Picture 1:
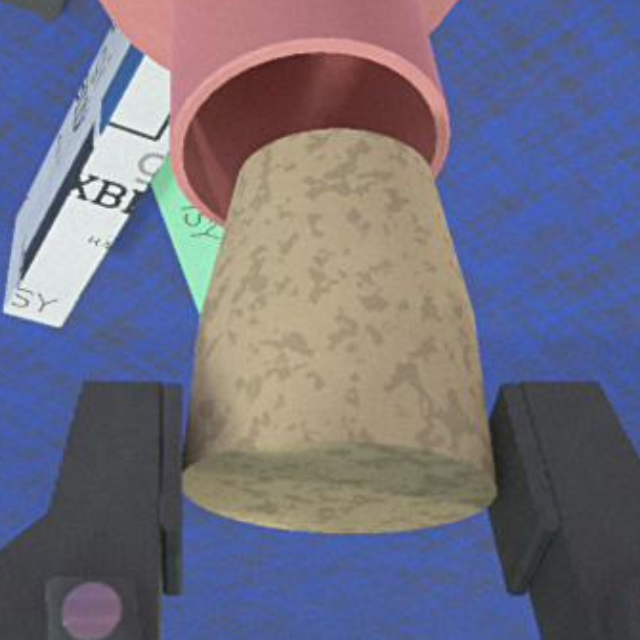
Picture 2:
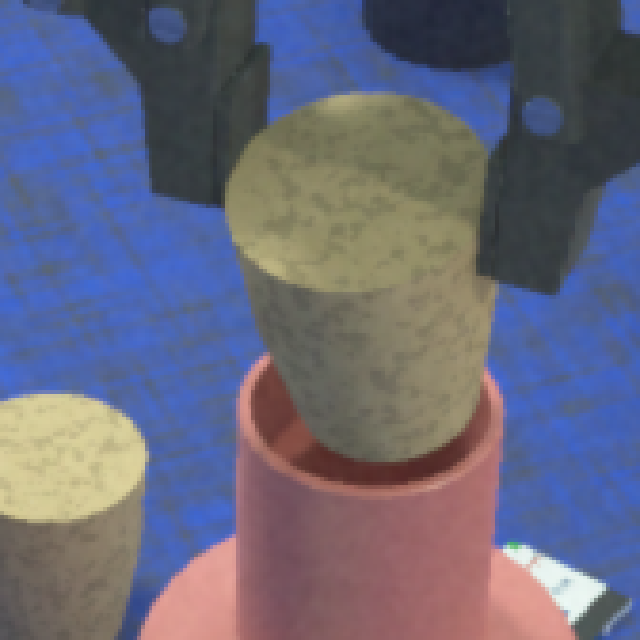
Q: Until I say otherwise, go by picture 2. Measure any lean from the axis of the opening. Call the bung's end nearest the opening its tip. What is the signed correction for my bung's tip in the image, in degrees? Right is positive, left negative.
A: -7.5°
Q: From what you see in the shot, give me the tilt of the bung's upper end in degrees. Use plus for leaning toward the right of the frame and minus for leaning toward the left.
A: -7.5°
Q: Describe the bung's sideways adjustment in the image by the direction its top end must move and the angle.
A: Right, 7.5°
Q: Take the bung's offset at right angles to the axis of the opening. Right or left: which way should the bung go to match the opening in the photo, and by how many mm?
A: Left, 2.1 mm
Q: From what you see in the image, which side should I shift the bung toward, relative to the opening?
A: The left
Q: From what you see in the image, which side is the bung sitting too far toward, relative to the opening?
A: The right
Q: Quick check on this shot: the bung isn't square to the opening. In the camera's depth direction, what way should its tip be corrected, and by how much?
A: Toward the camera, 9.7°
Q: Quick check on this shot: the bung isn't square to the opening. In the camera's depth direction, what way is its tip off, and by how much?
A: Away from the camera, 9.7°
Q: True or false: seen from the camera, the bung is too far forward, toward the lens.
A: True
